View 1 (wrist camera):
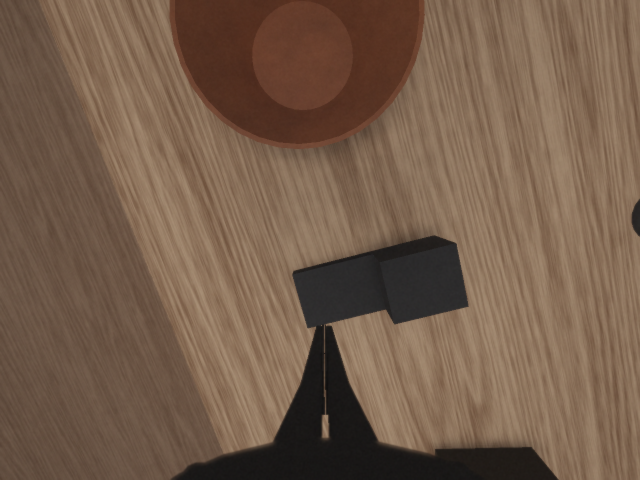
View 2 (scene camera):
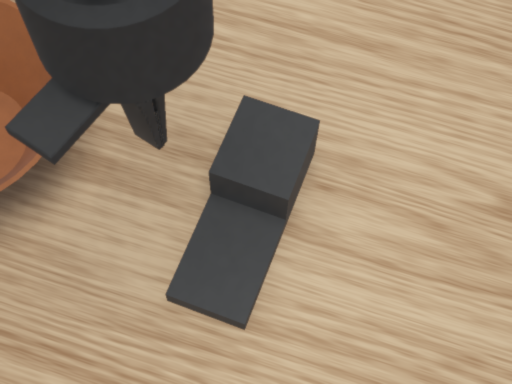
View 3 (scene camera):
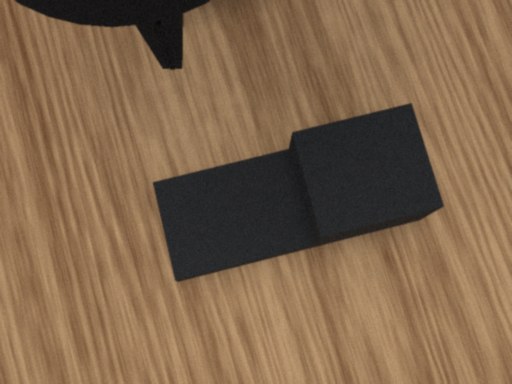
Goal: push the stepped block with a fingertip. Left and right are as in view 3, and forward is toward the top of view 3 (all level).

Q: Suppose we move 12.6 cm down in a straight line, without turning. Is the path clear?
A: Yes.
